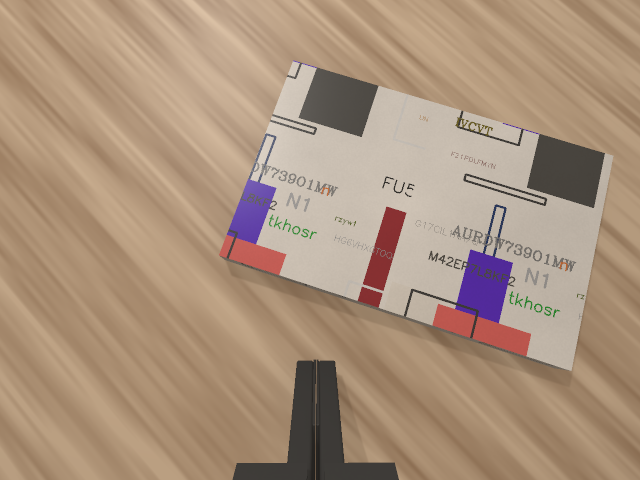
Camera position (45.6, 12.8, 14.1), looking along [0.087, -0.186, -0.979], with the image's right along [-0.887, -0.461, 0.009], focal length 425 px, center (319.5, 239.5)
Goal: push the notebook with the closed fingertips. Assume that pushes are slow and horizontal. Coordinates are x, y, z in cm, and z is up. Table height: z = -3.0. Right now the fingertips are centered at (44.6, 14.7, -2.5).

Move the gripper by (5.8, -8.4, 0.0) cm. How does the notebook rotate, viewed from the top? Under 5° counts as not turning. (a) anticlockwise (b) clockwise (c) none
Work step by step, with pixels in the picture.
The push goes from (316, 386) to (285, 133).
In the picture, it goes mostly up.
The center of mass is at (418, 208).
The push's line passes left of the center of mass.
Pushing up, left of the center of mass, turns it clockwise.
Answer: b

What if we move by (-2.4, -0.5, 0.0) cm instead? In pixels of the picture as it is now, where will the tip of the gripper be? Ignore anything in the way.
(380, 406)

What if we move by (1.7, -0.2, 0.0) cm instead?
(278, 360)

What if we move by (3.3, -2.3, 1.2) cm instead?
(263, 287)

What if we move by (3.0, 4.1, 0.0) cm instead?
(190, 453)
